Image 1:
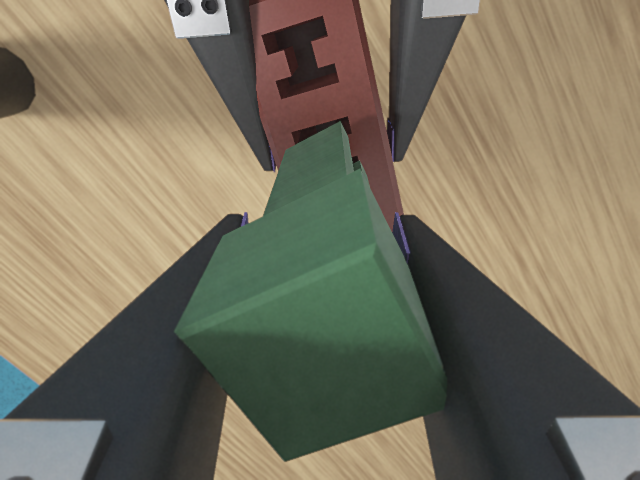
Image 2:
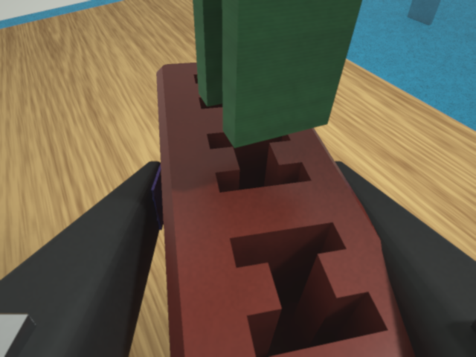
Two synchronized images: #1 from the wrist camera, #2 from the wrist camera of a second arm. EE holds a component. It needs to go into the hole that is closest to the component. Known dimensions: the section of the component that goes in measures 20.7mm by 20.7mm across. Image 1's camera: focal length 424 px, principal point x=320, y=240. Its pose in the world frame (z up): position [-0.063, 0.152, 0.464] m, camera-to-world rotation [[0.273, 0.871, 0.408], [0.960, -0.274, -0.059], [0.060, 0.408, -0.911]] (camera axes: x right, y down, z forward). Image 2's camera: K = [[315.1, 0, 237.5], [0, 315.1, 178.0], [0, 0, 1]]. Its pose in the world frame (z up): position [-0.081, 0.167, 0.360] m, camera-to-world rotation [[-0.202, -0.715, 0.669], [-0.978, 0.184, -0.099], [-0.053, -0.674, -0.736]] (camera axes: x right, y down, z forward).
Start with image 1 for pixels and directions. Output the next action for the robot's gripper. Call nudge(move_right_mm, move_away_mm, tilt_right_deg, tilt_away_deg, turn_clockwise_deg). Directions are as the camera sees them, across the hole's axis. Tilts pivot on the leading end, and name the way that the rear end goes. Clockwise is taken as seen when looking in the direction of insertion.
nudge(0.0, 0.1, 0, 0, 12)
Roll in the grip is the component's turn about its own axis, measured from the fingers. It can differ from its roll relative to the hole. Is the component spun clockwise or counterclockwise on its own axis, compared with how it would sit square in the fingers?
Counterclockwise
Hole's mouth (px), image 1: x=327, y=152
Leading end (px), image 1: x=326, y=162
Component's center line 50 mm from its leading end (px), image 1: x=325, y=222
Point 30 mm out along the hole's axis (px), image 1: x=326, y=177
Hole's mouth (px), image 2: x=255, y=155
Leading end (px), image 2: x=259, y=108
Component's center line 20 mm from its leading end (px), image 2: x=269, y=6
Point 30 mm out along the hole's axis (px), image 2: x=267, y=28
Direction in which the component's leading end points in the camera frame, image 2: [-0.03, 0.70, 0.71]
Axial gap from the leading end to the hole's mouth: 1.36 cm
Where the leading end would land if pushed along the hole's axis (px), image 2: x=255, y=155
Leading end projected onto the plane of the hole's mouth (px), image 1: x=326, y=151
